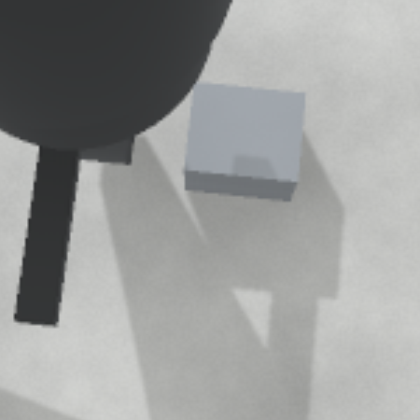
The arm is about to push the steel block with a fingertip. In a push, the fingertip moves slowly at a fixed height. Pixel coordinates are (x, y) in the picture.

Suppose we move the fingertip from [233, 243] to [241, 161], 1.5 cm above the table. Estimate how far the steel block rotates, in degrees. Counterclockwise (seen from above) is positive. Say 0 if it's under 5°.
0
